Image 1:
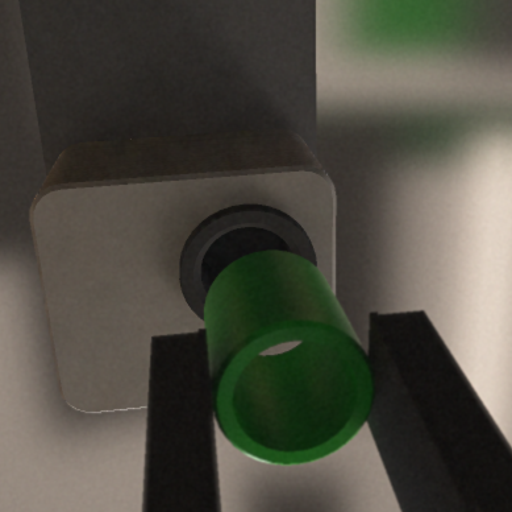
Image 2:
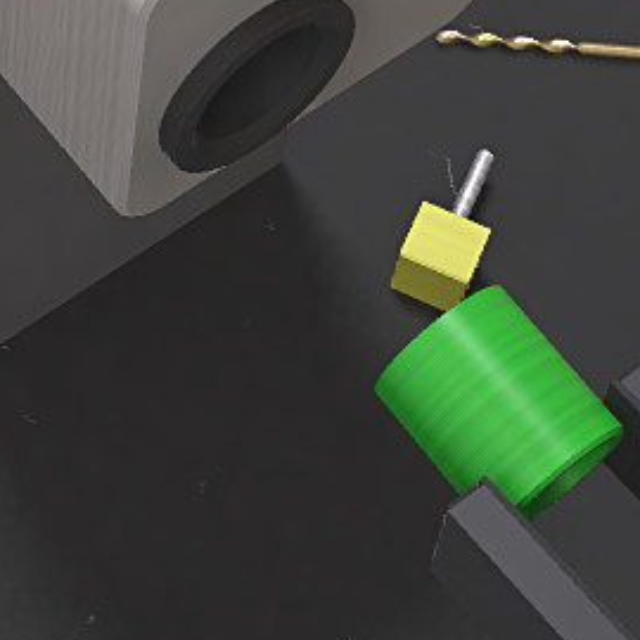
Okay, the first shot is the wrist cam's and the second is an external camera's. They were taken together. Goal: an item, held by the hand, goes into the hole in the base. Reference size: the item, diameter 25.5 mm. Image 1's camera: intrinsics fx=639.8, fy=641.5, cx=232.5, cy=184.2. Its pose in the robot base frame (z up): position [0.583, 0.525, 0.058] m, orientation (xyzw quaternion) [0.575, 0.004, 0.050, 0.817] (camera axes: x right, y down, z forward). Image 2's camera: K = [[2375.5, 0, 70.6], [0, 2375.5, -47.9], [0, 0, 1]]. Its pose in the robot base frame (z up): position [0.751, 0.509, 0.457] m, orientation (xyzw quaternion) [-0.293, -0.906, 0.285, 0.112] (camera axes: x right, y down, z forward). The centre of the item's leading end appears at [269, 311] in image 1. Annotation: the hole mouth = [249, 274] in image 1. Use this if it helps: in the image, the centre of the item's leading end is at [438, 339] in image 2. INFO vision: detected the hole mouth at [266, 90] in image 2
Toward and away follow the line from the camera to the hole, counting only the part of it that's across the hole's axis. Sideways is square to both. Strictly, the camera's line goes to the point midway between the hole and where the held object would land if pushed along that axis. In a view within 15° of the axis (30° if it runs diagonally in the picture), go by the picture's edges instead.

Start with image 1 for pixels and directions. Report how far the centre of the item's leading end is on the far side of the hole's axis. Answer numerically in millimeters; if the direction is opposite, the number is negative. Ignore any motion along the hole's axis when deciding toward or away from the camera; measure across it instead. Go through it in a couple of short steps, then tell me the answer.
Image 1: leading end at [269, 311], hole at [249, 274]
Image 2: leading end at [438, 339], hole at [266, 90]
Let g be the gap along the axis, d the offset away from image 1's camera, and s the offset to the right in image 1
s ≈ 2.4 mm
In image 1 it looks 7.8 mm out along the axis: 0.47 g + 0.88 d - 0.01 s = 7.8
In image 2 it looks 46.5 mm out along the axis: 0.93 g - 0.35 d - 0.1 s = 46.5
Solving: g = 44.6 mm, d = -14.9 mm
Answer: -14.9
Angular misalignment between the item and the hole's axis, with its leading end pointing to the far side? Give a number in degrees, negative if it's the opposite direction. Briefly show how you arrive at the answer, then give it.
If it were straight, the item would be seen about 32° from end-on
It's seen about 28° from end-on
Its rear end leans 32 - 28 = 4° to the near side, so its leading end points to the far side
Answer: 4
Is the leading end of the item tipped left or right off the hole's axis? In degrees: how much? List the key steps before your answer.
Leading end at [269, 311]
20 mm back along its center line: [286, 367]
If it were straight, that would be at [285, 374]
The difference has a component of 1.8 px right
At about 6.04 px/mm, that's 1.8 / 6.04 = 0.3 mm
Its rear end leans asin(0.3 / 20) = 1° that way, so its leading end points left
Answer: Left, 1 degree
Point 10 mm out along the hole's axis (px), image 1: [253, 292]
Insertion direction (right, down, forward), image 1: [-0.09, -0.33, 0.94]
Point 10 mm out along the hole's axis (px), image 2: [306, 134]
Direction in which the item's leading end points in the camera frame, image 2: [-0.59, -0.70, 0.40]
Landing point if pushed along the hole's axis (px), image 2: [258, 139]
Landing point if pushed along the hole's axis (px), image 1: [245, 222]
